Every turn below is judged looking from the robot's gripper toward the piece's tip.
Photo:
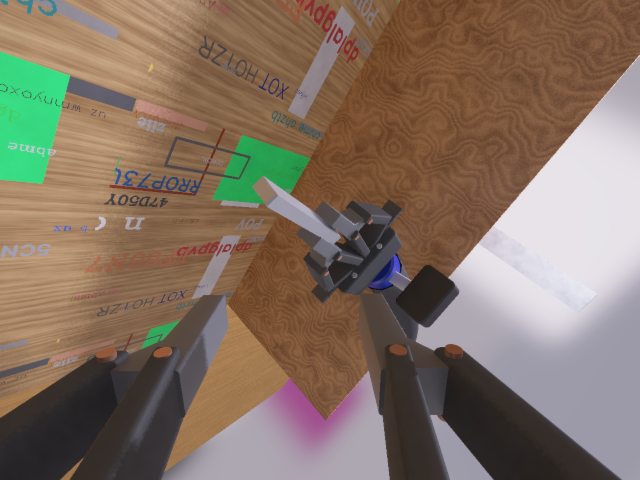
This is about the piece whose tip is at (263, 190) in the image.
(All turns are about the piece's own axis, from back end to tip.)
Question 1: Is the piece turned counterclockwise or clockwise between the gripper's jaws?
Counterclockwise
